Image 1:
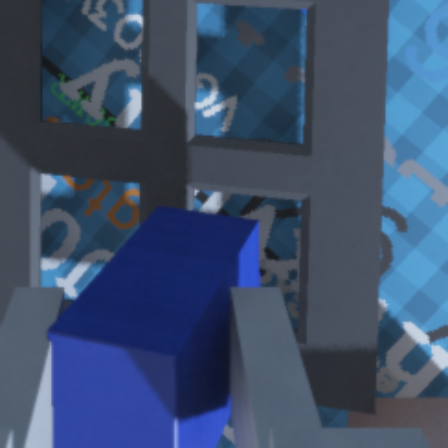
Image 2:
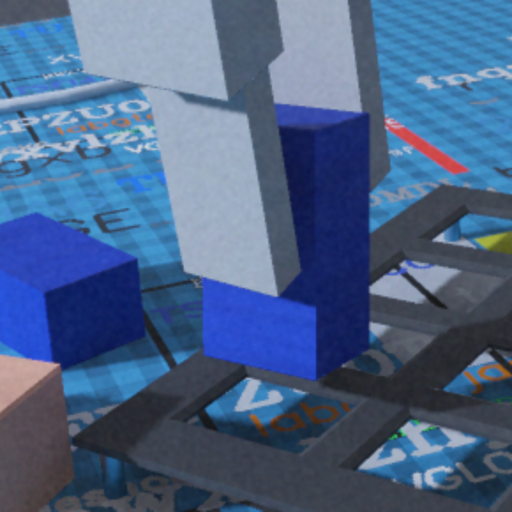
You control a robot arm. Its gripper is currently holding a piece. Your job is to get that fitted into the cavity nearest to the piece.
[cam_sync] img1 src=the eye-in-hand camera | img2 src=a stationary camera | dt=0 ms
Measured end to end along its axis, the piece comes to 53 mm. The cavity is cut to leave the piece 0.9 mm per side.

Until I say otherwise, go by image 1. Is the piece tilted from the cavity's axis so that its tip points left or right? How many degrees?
7° right
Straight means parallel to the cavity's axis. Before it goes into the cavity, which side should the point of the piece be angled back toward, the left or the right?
It should be angled back toward the left.
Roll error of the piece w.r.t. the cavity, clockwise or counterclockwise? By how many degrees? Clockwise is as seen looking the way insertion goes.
1° counterclockwise
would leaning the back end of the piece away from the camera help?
no
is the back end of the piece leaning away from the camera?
yes
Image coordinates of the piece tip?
(208, 276)
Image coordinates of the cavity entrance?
(244, 262)
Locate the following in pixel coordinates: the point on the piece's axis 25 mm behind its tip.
(168, 338)
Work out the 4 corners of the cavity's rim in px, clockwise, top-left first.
(192, 191), (301, 202), (297, 334), (190, 320)
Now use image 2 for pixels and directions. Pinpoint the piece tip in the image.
(287, 353)
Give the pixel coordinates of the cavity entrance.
(270, 407)
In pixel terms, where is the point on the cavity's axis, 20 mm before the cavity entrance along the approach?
(263, 321)
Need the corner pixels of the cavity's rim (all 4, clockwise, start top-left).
(181, 417), (246, 369), (360, 397), (298, 450)
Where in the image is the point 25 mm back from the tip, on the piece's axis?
(286, 240)
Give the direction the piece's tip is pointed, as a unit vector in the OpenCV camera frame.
[0.01, 0.99, 0.13]
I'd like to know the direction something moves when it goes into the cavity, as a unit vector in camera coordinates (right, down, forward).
[0.08, 0.97, 0.24]
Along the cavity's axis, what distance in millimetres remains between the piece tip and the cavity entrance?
10.0 mm
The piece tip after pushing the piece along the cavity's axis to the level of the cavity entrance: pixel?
(290, 395)
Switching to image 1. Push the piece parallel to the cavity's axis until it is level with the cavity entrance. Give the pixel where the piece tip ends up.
(216, 255)
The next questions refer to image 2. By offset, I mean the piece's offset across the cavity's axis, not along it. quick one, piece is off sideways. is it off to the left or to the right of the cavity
to the right
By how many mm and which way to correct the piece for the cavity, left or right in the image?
4.5 mm left
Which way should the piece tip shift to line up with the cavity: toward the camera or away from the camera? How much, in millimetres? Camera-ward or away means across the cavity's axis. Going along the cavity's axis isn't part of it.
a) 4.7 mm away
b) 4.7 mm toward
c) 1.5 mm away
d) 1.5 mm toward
b
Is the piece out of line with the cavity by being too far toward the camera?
No
